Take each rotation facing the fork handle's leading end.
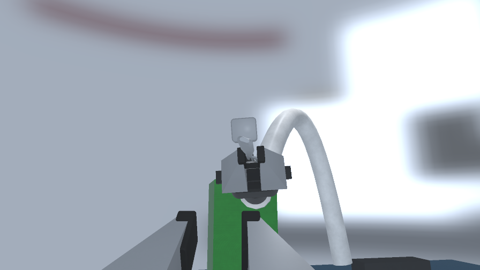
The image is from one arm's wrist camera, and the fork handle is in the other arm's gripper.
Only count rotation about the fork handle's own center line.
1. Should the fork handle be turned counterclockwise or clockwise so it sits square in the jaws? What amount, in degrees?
counterclockwise, 22°
